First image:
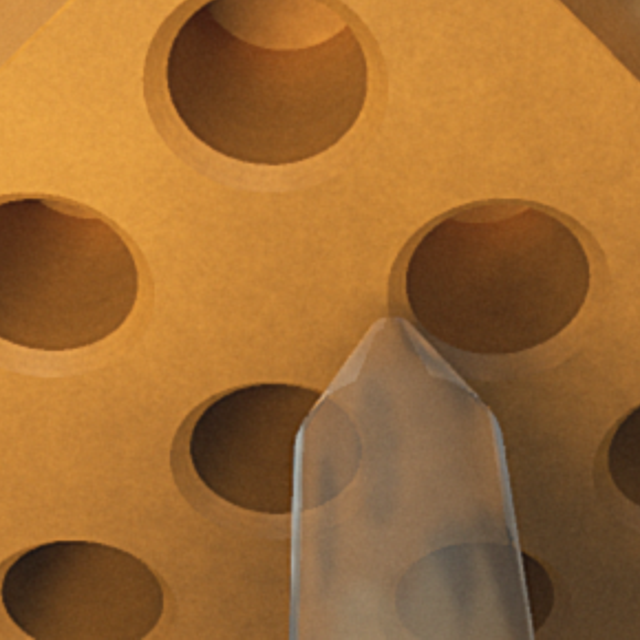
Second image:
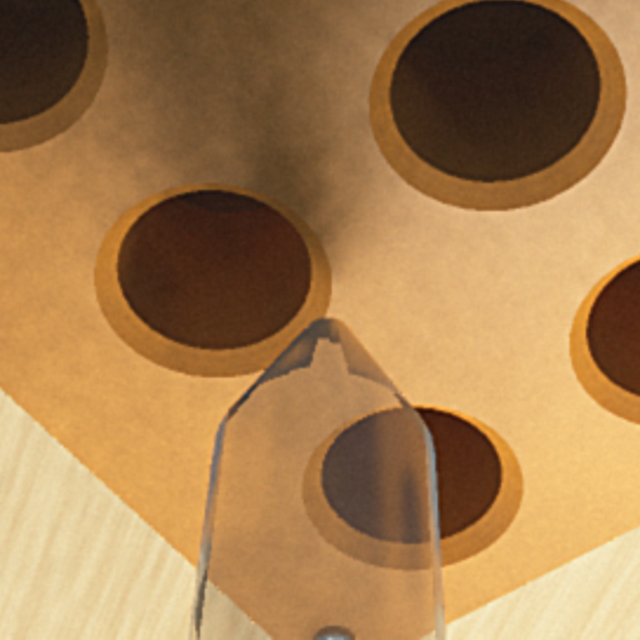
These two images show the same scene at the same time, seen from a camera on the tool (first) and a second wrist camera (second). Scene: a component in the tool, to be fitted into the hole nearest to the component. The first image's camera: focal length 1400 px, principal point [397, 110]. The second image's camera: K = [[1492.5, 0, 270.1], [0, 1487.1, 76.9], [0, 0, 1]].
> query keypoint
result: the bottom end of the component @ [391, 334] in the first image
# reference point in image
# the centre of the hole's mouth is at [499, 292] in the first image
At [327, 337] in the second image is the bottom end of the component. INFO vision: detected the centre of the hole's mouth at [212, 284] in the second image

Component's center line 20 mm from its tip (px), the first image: [401, 487]
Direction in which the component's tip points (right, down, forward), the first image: [-0.04, -0.49, 0.87]
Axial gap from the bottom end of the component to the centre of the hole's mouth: 6.5 mm
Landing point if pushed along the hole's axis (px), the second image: [327, 294]
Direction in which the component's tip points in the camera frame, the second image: [0.06, -0.46, 0.89]
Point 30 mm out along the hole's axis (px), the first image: [529, 515]
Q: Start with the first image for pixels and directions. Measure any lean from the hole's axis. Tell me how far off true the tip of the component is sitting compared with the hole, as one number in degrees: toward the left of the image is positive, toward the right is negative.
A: 2°
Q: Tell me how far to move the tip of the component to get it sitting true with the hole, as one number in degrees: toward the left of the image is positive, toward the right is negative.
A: -2°
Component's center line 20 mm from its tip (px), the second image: [322, 492]
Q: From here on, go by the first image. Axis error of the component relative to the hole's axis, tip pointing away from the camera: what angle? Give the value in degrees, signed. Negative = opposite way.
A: -1
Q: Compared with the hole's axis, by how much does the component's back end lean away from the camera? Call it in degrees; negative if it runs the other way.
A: 1
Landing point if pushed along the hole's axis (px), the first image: [390, 294]
